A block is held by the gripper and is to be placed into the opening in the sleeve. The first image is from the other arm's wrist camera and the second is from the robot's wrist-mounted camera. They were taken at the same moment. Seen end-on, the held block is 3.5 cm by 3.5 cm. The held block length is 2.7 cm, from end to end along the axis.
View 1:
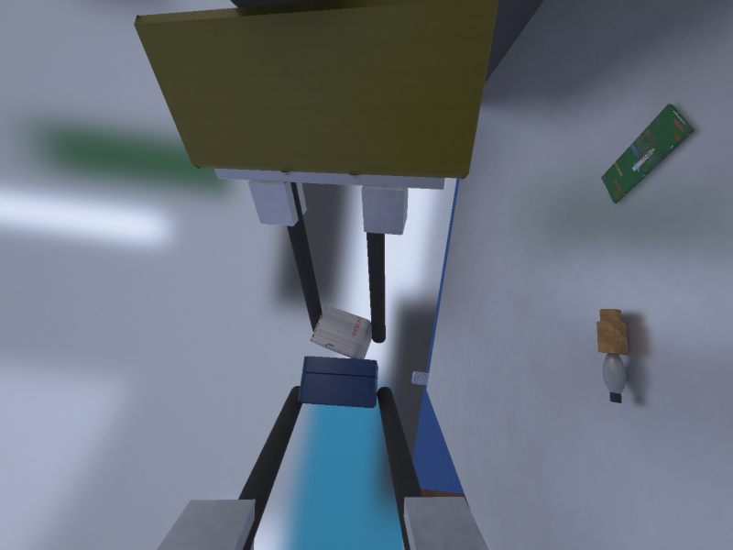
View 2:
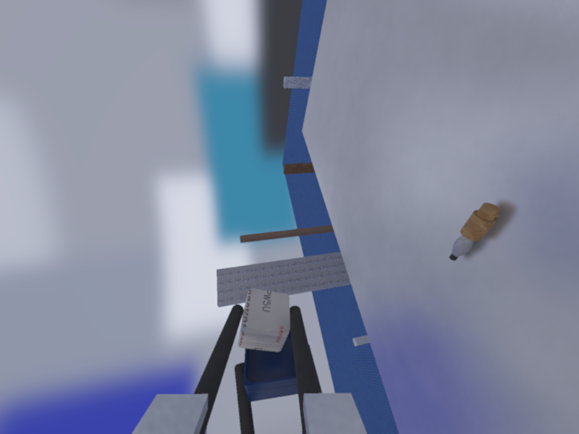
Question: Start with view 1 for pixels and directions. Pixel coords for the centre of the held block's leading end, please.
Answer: (337, 352)

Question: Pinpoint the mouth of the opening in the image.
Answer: (344, 362)

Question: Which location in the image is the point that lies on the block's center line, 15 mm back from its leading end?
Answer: (345, 332)

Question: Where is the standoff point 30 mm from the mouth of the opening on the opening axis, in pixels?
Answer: (348, 317)

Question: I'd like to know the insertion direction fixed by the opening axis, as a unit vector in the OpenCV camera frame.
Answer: [-0.06, 0.92, -0.39]

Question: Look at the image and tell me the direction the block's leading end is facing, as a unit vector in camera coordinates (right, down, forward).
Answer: [-0.35, 0.88, -0.31]

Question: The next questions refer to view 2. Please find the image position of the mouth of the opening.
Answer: (272, 350)

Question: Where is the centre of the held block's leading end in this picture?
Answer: (261, 328)

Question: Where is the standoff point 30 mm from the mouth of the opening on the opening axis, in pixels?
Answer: (268, 328)

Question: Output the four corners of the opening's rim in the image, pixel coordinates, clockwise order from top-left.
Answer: (247, 330), (294, 324), (301, 374), (245, 383)

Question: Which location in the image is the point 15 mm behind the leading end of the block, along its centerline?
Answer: (265, 318)

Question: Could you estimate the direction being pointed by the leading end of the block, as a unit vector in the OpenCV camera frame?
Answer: [-0.26, 0.83, 0.49]

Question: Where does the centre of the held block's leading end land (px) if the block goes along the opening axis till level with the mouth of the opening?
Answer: (262, 334)

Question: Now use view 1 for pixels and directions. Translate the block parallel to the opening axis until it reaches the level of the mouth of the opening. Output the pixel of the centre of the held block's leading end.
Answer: (336, 363)

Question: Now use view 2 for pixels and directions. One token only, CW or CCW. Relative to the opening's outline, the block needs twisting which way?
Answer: CCW

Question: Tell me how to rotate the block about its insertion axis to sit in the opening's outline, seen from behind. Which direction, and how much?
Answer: Counterclockwise, 5 degrees

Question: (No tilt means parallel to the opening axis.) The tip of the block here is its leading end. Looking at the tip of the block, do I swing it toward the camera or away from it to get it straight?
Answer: Toward

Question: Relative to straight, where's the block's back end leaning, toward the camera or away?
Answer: It's leaning toward the camera.

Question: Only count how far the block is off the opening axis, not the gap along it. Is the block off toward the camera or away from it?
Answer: away

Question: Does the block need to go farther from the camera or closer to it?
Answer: Closer to the camera, by 16.0 mm.

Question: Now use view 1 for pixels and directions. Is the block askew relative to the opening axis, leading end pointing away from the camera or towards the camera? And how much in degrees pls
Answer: 5° away

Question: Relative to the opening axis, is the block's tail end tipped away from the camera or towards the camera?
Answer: Towards

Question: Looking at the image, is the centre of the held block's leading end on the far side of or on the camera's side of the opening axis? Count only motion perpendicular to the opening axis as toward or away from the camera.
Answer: Far side

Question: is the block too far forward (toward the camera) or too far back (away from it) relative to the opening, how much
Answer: too far back, 16.1 mm
